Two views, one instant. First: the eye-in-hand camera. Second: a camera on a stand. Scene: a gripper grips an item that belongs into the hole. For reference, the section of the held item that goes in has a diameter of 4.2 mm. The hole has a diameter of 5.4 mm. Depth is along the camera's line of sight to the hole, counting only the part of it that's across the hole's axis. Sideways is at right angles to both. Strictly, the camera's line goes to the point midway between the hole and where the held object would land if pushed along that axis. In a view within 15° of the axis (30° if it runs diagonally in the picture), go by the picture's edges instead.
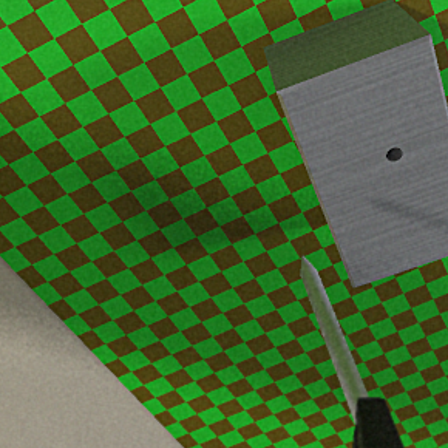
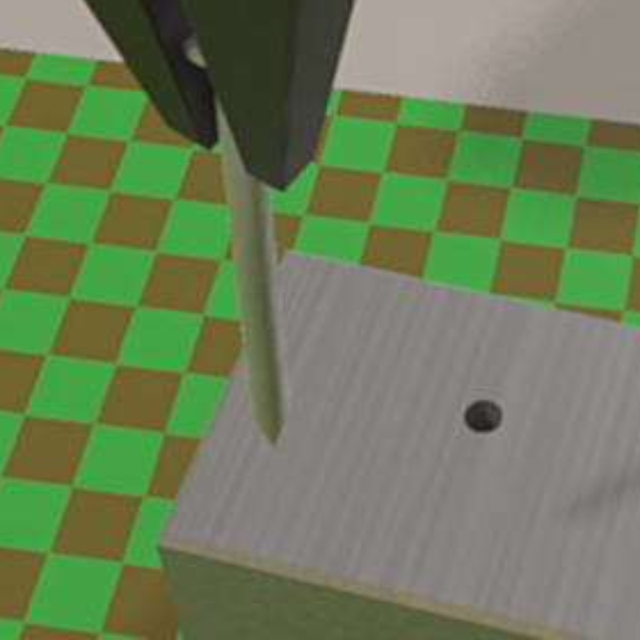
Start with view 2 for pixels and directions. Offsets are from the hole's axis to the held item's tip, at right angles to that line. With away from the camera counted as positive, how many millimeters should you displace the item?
28.2 mm
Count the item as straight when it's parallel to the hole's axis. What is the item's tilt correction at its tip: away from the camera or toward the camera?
The tip needs 5° away from the camera.
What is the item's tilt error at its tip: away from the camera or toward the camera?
The tip is off by 5° toward the camera.
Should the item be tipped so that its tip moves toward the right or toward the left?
Its tip should move toward the right.
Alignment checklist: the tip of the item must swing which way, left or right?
right
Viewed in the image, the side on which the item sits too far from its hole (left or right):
Left
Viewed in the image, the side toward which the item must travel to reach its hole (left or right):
Right
